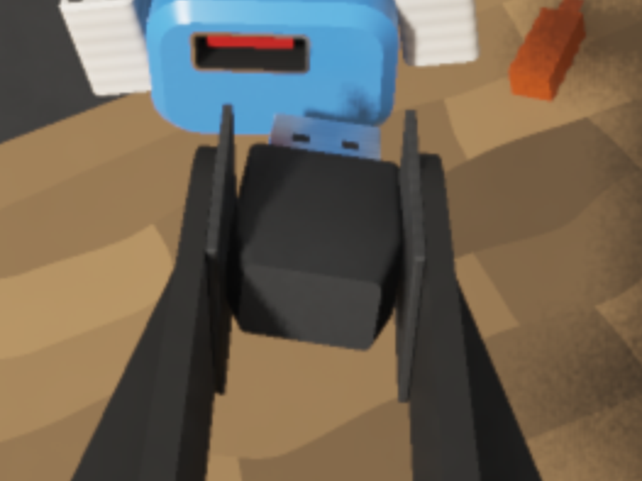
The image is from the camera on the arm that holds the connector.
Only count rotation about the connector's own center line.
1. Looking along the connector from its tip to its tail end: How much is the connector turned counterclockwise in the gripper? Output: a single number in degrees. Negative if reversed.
6
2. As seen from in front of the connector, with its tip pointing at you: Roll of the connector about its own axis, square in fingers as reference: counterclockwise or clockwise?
Counterclockwise
